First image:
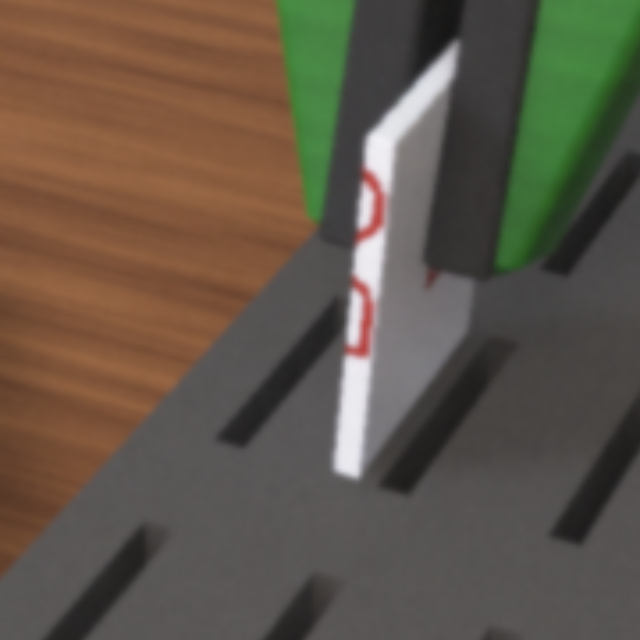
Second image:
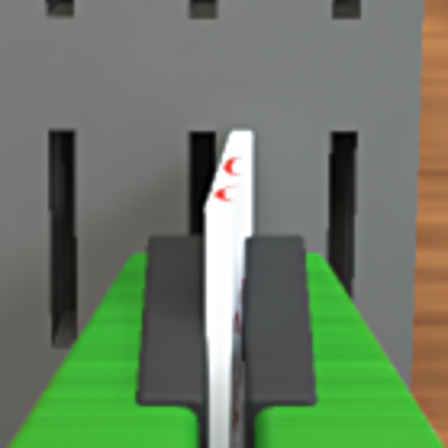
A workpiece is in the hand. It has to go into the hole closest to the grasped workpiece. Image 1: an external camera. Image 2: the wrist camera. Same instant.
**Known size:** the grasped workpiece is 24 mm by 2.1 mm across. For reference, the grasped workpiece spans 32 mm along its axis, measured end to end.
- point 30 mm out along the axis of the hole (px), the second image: (196, 339)
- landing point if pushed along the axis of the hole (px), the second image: (242, 239)
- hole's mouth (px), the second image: (202, 242)

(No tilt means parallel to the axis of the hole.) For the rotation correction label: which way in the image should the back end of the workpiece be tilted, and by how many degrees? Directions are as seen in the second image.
Right, 4°

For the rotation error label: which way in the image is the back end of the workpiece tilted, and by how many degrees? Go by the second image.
Left, 4°
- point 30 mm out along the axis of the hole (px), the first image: (466, 99)
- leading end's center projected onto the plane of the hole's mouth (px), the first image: (403, 401)
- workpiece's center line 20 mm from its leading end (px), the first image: (427, 202)
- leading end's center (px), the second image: (242, 240)

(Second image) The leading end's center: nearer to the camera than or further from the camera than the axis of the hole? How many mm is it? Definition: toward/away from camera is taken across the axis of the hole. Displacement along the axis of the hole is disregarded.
0.3 mm nearer
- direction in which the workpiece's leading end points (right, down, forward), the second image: [0.07, -0.18, 0.98]
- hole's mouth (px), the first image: (451, 412)
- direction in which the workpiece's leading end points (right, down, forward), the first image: [-0.09, 0.76, 0.64]
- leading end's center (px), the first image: (403, 399)
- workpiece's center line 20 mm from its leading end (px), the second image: (228, 299)

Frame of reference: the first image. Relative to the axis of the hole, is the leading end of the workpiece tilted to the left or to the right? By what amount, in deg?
4° left

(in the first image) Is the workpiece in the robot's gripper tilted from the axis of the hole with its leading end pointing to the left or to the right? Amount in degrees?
4° left
